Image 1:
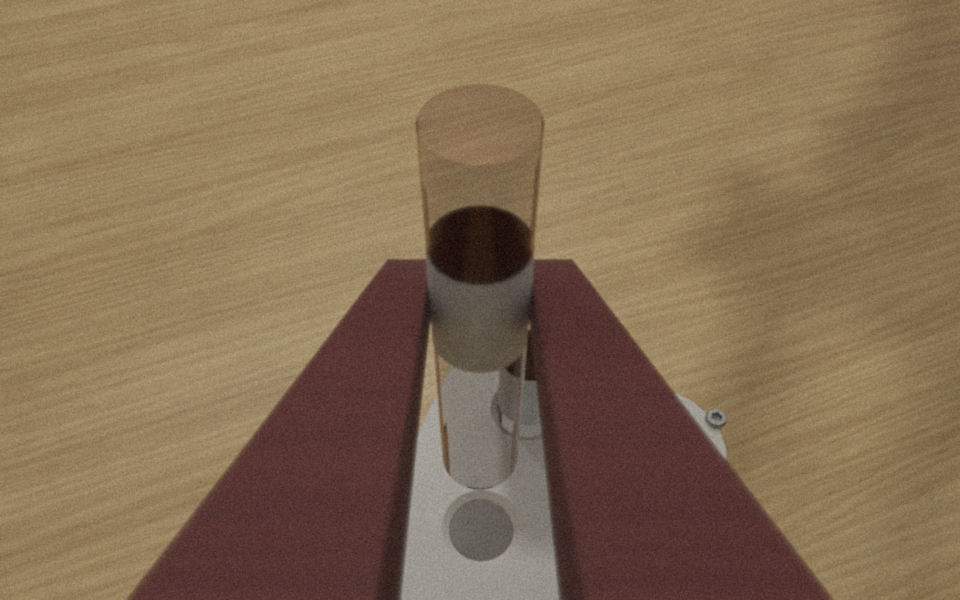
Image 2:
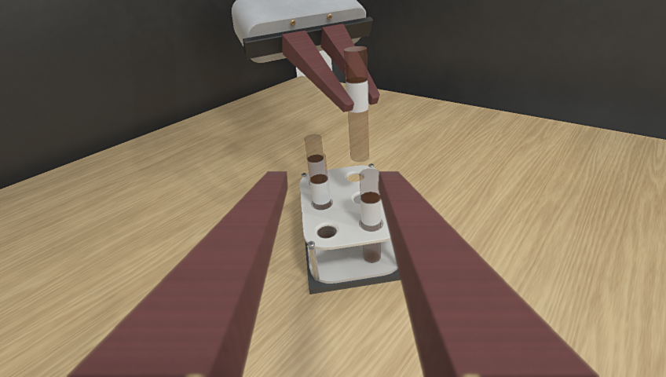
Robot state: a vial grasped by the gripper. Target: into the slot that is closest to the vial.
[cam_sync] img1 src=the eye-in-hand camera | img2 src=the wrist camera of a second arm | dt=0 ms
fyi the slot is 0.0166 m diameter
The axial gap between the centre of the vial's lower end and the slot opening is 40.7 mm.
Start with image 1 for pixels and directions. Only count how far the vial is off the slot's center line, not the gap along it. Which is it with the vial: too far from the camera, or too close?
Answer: Too close to the camera, 1.6 mm.
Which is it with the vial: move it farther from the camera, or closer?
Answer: Move it farther from the camera, 1.6 mm.
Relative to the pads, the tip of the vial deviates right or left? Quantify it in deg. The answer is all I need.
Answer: 0 deg
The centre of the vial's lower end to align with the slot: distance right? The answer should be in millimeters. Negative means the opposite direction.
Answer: 0.4
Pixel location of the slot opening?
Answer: (481, 526)
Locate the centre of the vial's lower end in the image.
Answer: (479, 456)
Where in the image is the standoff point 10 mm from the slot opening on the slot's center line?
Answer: (481, 510)
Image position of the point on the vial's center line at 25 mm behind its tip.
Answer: (479, 393)
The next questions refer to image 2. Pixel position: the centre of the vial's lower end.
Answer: (359, 157)
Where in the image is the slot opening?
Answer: (362, 197)
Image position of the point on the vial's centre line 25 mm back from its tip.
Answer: (358, 130)
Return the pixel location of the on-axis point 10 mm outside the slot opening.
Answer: (361, 188)
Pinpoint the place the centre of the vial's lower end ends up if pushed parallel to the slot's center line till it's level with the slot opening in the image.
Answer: (361, 196)
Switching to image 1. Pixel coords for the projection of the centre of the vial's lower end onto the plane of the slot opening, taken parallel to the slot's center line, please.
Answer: (479, 533)
